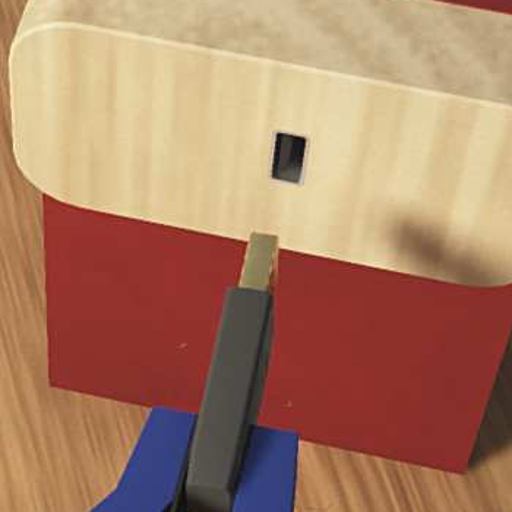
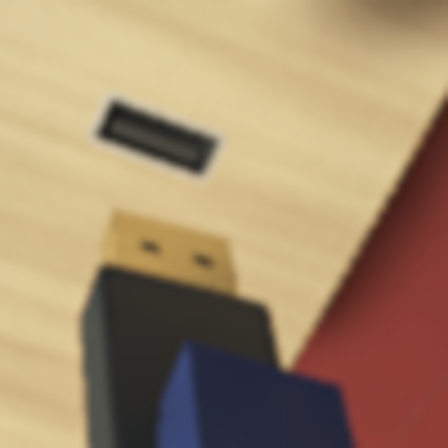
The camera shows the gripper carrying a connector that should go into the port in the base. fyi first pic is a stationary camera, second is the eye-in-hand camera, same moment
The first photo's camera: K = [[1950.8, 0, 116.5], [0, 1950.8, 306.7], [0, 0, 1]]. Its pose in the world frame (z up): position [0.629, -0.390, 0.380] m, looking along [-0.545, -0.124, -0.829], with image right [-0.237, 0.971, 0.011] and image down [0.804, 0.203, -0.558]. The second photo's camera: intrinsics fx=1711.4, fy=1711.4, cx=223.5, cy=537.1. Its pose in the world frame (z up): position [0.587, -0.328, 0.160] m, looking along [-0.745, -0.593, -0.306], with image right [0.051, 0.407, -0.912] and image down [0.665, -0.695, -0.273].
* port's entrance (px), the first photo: x=288, y=158
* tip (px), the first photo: x=264, y=253
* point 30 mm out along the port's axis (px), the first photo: x=252, y=301
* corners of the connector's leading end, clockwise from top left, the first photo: x=250, y=230, x=278, y=234, x=278, y=275, x=251, y=271
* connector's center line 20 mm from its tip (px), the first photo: x=242, y=357
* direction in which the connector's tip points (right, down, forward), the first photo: [0.22, -0.83, 0.51]
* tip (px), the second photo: x=164, y=241
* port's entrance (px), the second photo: x=157, y=138
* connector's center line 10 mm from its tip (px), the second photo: x=172, y=299
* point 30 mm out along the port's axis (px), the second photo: x=164, y=298
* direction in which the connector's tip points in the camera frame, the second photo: [-0.10, -0.66, 0.74]
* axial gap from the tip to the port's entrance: 20.0 mm
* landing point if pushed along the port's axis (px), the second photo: x=160, y=139
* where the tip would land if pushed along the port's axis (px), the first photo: x=288, y=159
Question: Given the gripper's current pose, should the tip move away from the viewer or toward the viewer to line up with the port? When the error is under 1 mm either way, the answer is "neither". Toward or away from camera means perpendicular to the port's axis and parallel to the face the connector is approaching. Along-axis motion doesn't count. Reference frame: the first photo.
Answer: neither
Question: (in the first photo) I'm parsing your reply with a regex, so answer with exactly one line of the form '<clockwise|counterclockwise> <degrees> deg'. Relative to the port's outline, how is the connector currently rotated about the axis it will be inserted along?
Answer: counterclockwise 4 deg
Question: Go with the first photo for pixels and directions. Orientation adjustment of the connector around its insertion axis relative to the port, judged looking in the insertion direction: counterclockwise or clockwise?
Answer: clockwise
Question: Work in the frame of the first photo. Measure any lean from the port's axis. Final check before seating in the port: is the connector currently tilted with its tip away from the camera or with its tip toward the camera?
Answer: It is tilted with its tip 3° toward the camera.
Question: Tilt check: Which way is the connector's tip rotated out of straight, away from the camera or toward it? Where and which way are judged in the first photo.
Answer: The tip is rotated 3° toward the camera.
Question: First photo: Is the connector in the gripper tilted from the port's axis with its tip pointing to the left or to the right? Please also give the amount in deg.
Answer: 1° left
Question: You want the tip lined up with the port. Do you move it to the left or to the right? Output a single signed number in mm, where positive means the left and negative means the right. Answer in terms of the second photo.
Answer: 0.2
